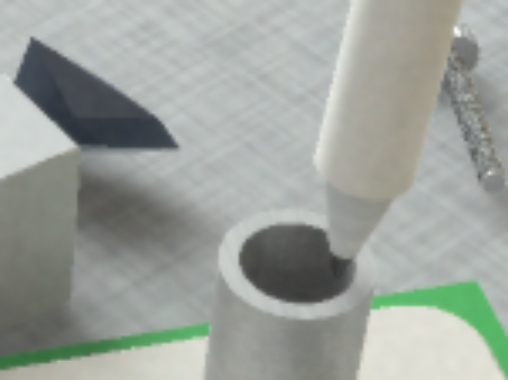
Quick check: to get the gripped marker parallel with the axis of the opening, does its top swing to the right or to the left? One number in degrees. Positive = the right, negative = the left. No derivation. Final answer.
-4
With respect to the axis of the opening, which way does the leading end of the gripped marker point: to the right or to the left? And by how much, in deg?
left, 4°
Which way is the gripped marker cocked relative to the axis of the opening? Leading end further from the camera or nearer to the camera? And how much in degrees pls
nearer, 4°
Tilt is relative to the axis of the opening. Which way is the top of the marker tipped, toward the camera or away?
away
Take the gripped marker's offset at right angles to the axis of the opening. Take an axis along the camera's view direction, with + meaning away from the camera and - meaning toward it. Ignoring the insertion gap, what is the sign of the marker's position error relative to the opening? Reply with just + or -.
-
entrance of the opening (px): (297, 262)
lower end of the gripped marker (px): (337, 275)
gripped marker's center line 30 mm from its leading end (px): (390, 68)
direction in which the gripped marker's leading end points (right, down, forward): [-0.16, 0.74, 0.65]
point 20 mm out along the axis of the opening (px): (317, 133)
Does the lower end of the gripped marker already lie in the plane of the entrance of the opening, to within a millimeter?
yes
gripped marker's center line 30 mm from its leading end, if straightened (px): (371, 75)
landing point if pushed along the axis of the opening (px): (337, 276)
